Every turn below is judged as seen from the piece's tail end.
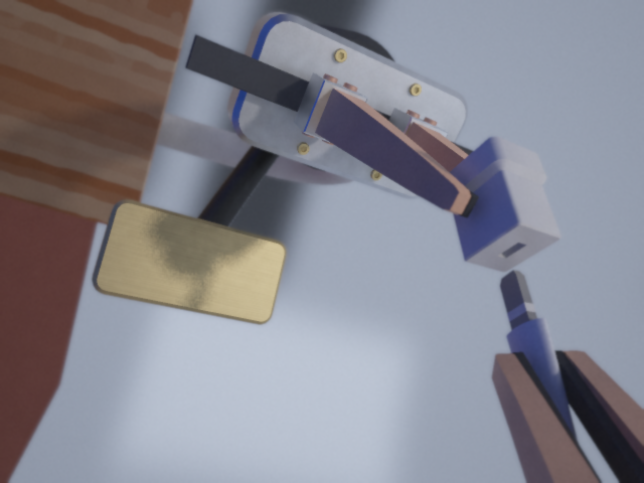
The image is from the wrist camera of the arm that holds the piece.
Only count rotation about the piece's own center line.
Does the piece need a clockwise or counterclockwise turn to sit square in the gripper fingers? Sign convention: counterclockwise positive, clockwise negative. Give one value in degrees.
21
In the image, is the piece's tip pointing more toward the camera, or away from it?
Away
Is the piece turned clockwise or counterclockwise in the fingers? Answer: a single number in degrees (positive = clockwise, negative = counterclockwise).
21
